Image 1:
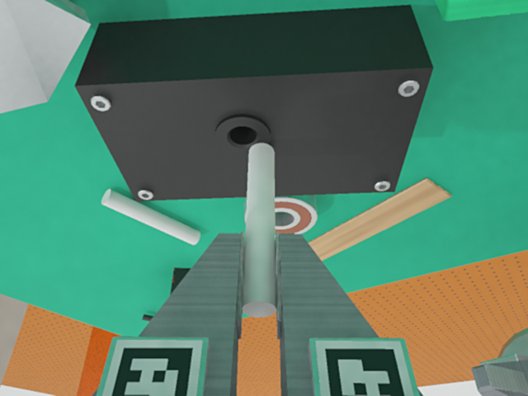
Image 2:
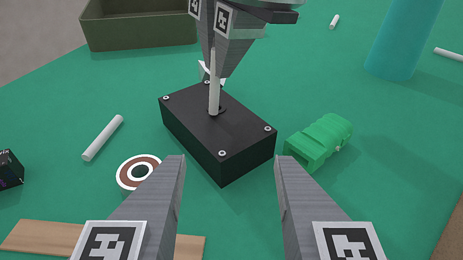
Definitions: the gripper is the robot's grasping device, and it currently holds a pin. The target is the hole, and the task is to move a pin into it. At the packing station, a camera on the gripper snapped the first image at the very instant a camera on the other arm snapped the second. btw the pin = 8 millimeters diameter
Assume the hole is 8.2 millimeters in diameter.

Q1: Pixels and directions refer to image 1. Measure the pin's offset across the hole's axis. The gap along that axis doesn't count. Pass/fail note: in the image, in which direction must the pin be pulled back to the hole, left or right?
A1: Left

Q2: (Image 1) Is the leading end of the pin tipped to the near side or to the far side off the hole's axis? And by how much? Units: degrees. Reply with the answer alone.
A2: Far side, 5.8°

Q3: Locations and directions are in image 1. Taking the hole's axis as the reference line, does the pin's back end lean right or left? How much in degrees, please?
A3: Left, 0.6°

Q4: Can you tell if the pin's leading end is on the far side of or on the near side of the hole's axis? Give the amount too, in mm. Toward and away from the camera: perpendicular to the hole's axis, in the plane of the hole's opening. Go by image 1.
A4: Far side, 6 mm

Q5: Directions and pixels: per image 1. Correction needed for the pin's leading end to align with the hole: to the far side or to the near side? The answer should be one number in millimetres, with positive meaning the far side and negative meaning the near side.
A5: -6
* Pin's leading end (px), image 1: (261, 152)
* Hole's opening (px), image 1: (242, 137)
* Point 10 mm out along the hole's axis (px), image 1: (241, 162)
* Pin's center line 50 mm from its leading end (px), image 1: (259, 295)
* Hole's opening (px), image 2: (216, 107)
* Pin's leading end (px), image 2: (213, 112)
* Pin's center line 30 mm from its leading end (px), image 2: (215, 79)
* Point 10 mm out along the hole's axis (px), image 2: (215, 97)
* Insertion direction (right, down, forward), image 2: [-0.01, 0.74, 0.67]
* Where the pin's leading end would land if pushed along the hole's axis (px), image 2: (213, 113)
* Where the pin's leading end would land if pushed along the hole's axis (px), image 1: (261, 151)

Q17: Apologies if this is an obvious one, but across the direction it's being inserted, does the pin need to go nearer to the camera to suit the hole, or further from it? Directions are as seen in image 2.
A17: further
